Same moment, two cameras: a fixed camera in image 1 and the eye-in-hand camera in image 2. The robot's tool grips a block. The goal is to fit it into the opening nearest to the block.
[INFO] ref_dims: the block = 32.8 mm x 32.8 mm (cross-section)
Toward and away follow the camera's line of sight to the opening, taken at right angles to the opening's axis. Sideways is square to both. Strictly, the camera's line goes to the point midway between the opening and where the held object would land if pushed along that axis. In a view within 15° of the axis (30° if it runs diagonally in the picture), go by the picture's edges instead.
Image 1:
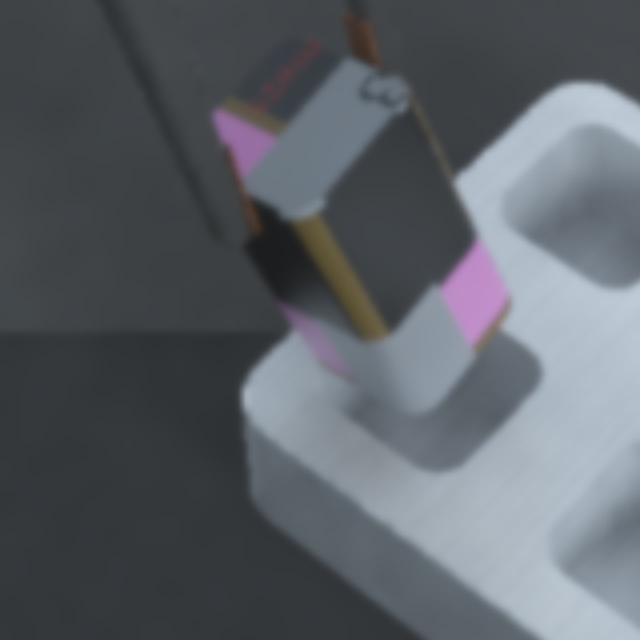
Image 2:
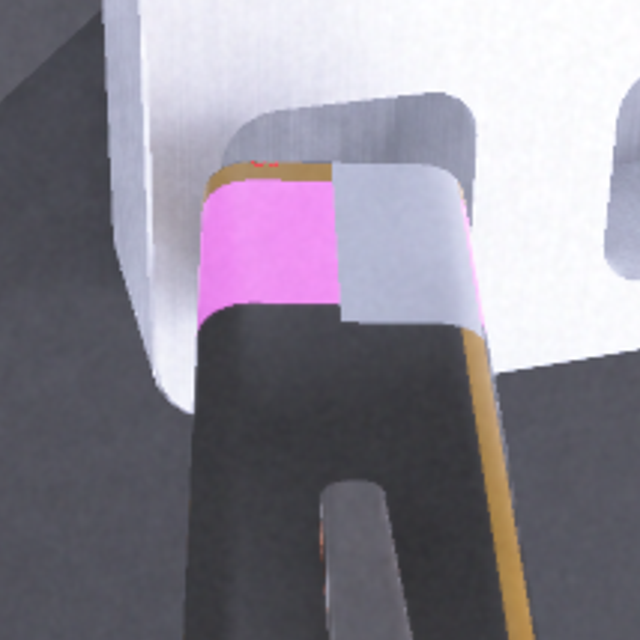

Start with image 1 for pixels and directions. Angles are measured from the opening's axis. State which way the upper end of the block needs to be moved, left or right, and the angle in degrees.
Right, 19.0 degrees

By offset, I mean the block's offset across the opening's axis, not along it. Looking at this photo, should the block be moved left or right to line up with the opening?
It should be moved right.

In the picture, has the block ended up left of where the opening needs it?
Yes

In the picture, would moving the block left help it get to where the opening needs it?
No

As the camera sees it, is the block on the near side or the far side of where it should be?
the far side
